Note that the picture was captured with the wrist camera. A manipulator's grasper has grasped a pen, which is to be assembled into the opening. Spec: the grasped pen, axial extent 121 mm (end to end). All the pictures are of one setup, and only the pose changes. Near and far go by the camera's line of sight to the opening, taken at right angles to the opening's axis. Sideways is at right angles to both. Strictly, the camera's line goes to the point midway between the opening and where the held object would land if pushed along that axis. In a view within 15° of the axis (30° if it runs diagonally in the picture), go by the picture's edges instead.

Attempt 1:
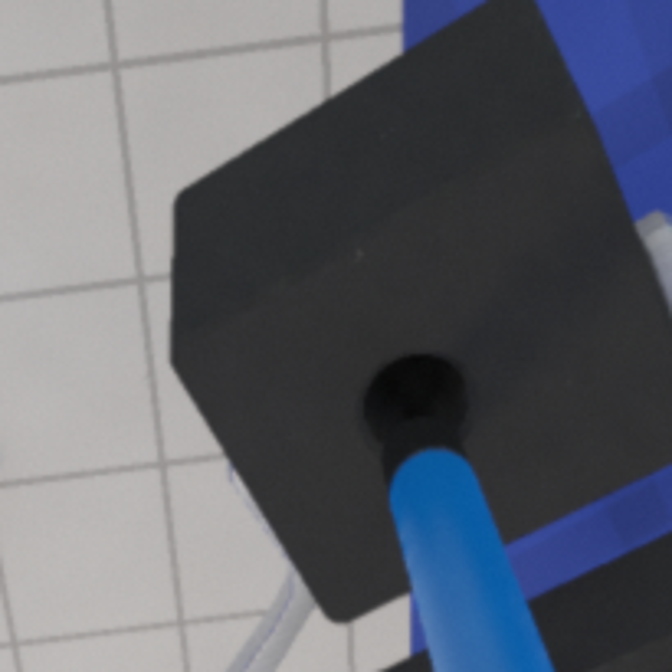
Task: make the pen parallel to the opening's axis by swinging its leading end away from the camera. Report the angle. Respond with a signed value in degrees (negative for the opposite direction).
-10

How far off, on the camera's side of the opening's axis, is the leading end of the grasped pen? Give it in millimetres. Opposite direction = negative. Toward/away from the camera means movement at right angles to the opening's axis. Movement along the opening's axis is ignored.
-2.4

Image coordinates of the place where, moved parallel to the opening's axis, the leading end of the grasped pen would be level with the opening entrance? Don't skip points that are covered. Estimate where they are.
(416, 430)

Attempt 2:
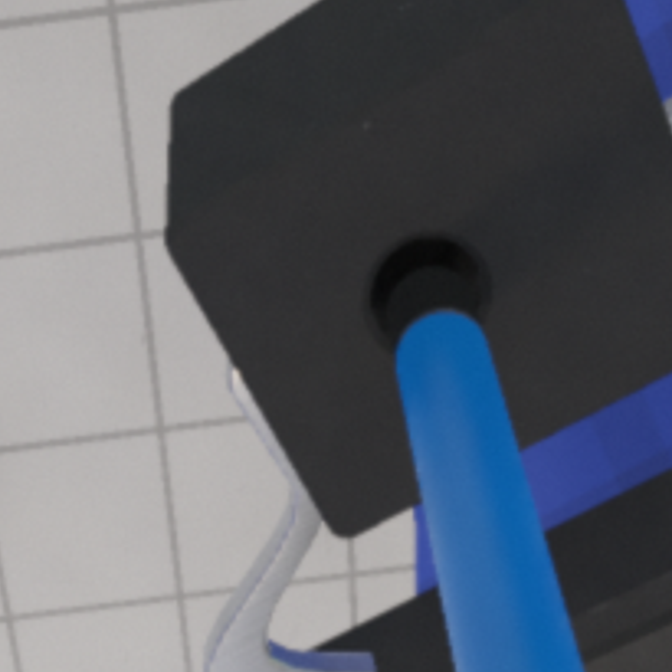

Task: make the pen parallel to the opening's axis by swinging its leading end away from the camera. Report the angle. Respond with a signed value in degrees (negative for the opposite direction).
0

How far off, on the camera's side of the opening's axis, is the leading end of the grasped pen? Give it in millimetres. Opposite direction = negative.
0.0

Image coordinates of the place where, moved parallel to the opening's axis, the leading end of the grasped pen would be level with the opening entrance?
(426, 298)

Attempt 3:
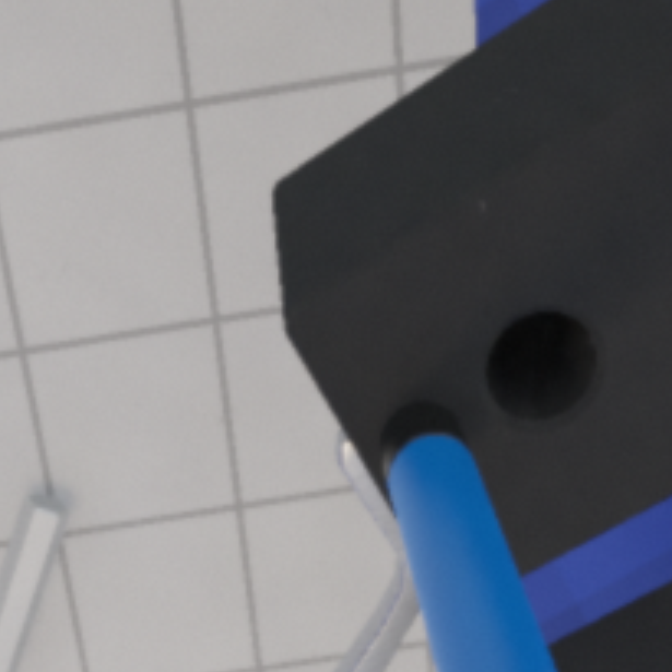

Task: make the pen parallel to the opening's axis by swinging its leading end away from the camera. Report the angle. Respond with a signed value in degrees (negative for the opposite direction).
-5

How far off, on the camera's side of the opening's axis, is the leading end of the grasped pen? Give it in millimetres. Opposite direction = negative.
-2.0

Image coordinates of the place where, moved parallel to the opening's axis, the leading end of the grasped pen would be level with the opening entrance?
(419, 437)

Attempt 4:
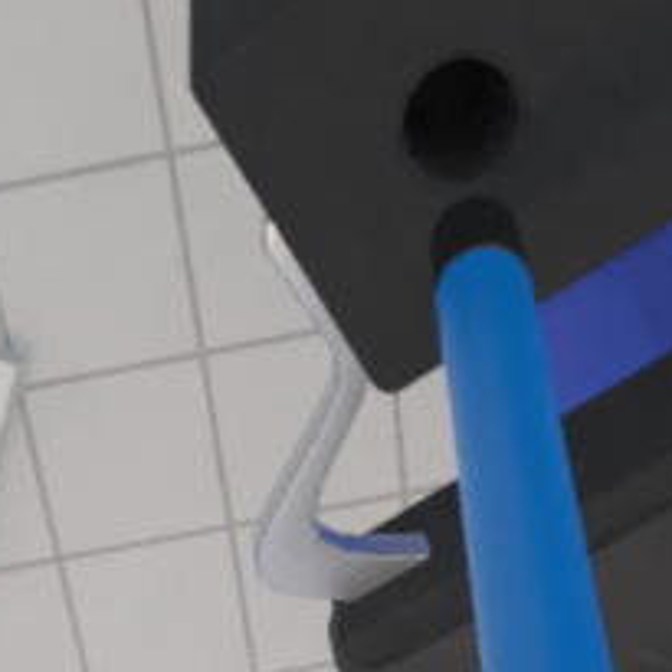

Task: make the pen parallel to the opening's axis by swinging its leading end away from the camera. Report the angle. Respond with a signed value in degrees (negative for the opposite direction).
3

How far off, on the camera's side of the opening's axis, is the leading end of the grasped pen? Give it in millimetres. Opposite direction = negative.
-7.0

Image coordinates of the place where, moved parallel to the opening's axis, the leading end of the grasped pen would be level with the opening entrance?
(463, 205)
